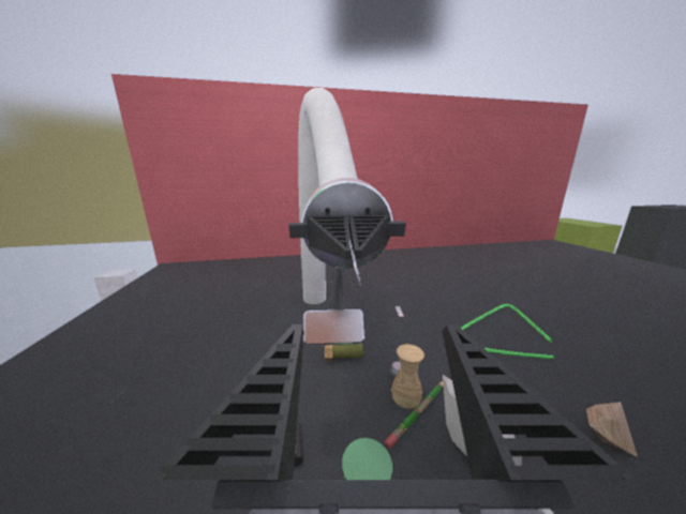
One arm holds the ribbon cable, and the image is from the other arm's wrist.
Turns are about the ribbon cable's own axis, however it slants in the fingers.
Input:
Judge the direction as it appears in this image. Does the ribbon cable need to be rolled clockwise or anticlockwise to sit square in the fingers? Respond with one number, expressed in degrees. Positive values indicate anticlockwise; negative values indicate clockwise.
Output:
-17
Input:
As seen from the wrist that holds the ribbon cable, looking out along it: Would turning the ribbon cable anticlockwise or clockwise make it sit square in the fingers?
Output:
anticlockwise
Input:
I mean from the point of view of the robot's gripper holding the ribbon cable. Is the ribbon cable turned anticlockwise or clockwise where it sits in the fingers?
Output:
clockwise
